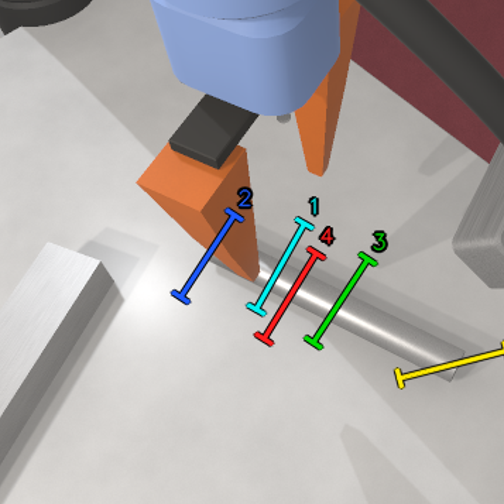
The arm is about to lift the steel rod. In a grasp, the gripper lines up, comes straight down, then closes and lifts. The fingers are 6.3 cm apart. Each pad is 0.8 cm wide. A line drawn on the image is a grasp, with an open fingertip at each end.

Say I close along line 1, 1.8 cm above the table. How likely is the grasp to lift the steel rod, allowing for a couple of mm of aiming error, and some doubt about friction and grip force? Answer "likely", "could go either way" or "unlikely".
unlikely
